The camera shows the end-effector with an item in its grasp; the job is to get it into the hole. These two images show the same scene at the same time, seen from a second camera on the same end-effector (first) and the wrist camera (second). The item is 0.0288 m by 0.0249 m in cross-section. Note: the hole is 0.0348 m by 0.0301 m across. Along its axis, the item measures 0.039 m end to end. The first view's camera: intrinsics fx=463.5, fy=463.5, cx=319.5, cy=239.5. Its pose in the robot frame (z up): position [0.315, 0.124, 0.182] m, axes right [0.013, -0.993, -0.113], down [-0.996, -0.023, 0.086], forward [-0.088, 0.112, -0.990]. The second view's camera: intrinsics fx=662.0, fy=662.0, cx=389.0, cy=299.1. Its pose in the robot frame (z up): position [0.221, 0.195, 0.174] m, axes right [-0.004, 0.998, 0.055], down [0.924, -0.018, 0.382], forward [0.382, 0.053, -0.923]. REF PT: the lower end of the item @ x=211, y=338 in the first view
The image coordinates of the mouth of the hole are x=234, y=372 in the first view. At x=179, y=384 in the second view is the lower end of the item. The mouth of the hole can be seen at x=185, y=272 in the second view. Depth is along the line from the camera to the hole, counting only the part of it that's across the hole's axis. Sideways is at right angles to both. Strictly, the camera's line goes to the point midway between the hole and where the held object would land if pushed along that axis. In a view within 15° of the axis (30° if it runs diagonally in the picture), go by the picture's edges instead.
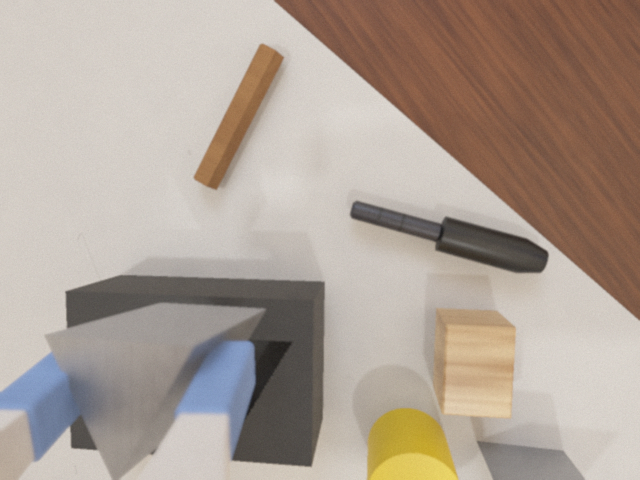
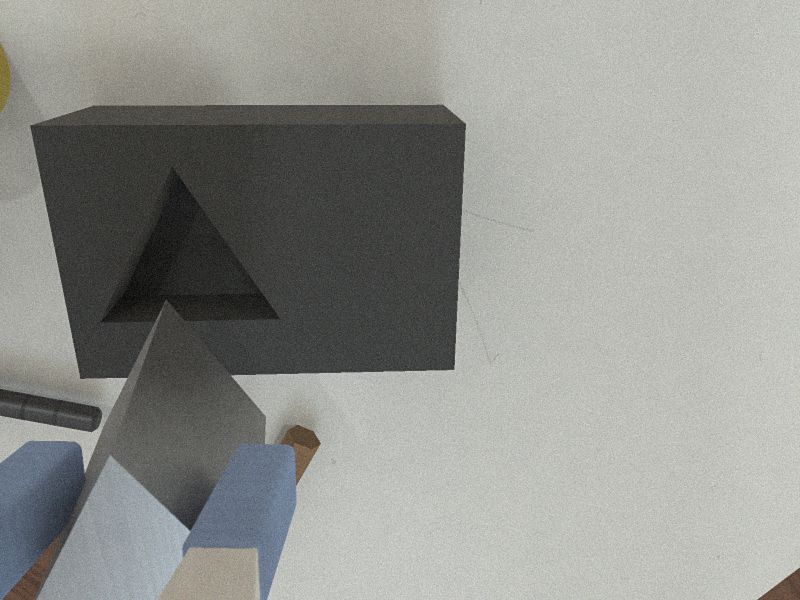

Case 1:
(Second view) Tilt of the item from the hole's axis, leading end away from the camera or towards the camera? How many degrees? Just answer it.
0.9 deg towards

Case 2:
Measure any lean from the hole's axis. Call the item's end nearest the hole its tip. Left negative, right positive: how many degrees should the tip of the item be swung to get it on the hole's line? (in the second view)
6.2°

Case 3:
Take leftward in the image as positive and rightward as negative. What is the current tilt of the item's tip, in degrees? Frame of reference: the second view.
6.2°

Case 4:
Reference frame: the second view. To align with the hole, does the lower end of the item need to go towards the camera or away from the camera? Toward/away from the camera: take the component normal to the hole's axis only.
towards

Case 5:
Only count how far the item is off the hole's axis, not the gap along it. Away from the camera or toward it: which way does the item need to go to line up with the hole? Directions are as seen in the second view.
toward

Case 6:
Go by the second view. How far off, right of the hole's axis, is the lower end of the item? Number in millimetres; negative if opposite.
8.7

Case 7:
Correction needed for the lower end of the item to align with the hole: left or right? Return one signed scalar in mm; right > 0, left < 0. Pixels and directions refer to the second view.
-8.7
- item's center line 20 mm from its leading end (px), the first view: x=172, y=358
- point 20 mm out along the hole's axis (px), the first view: x=210, y=401
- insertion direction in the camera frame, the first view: [0.11, -0.09, 0.99]
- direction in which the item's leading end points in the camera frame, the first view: [0.19, -0.01, 0.98]
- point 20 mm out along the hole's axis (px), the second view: x=156, y=315
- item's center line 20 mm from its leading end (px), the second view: x=160, y=458
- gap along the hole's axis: 16.0 mm
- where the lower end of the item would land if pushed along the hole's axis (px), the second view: x=198, y=343
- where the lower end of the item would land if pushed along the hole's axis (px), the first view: x=230, y=321

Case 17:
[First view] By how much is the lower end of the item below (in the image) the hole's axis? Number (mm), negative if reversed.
-15.0

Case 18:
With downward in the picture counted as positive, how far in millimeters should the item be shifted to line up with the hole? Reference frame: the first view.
+15.0 mm

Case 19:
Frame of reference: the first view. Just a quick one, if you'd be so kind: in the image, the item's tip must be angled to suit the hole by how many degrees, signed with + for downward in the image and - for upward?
-4.1°

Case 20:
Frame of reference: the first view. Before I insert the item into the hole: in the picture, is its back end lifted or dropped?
Lifted
